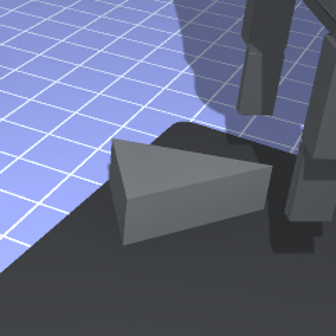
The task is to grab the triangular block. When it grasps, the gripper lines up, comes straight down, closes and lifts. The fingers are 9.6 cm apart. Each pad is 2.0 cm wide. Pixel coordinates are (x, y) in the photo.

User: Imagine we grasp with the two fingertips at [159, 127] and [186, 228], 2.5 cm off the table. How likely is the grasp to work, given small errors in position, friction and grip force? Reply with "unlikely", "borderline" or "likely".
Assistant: borderline
